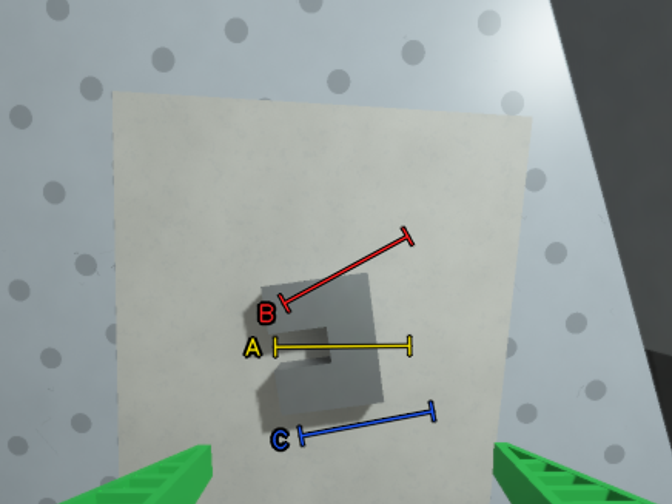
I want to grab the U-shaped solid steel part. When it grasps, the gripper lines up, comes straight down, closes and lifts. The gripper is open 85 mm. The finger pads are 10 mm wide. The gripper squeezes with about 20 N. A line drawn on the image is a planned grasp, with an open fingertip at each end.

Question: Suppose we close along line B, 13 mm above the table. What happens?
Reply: A finger hits the U-shaped solid steel part on the way in.
